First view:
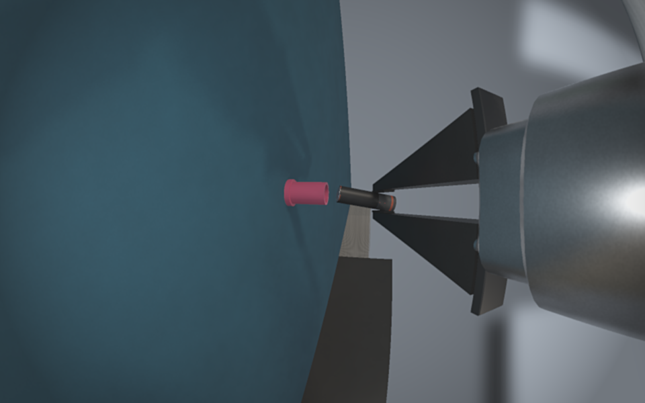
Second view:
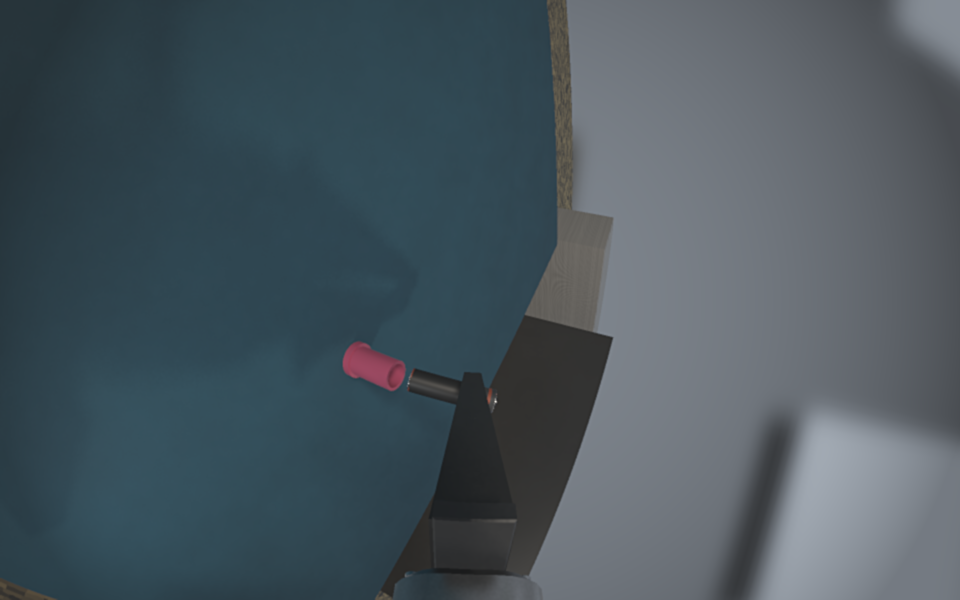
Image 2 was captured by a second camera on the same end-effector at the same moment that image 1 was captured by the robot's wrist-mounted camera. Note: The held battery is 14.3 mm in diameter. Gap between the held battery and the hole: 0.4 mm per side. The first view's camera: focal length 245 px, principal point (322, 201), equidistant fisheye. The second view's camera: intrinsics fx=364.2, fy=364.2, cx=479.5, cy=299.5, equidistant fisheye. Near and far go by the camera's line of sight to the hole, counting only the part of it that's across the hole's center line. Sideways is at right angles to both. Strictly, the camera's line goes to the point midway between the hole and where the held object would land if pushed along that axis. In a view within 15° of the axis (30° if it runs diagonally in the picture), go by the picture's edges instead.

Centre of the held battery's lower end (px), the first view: (338, 193)
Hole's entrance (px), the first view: (326, 193)
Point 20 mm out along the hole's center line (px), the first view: (350, 194)
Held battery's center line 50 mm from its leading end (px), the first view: (393, 204)
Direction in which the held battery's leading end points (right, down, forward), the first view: [-0.98, -0.17, -0.12]
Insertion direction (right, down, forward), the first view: [-0.98, -0.03, 0.22]
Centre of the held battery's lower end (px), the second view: (410, 379)
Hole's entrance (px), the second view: (396, 375)
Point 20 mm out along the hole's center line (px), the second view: (424, 387)
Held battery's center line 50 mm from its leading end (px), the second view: (494, 401)
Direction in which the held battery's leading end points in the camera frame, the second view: [-0.97, -0.25, 0.02]
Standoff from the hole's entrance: 9.3 mm
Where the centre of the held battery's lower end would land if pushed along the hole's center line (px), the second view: (397, 374)
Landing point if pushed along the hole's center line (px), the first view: (326, 193)

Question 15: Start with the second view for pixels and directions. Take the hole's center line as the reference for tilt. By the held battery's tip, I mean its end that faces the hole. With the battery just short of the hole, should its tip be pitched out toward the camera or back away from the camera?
Back away from the camera

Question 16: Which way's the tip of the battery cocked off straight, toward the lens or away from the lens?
Toward

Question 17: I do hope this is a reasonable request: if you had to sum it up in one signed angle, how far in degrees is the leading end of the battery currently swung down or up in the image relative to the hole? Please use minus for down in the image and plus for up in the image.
-5.6°

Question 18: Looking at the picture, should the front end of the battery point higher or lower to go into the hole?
higher

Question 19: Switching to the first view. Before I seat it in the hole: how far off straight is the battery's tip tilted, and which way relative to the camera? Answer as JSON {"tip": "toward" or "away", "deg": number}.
{"tip": "toward", "deg": 19.4}
